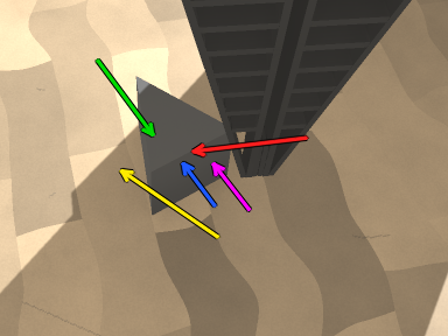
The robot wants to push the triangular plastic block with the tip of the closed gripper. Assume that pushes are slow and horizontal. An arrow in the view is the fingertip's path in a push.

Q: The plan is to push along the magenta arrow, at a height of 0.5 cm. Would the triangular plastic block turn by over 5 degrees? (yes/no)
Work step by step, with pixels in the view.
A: The push goes from (249, 209) to (214, 164).
In the view, it goes mostly up.
The center of mass is at (172, 148). Projected to the push's height, it's at (172, 164).
The push's line passes right of the center of mass.
Pushing up, right of the center of mass, turns it counterclockwise.
Answer: yes
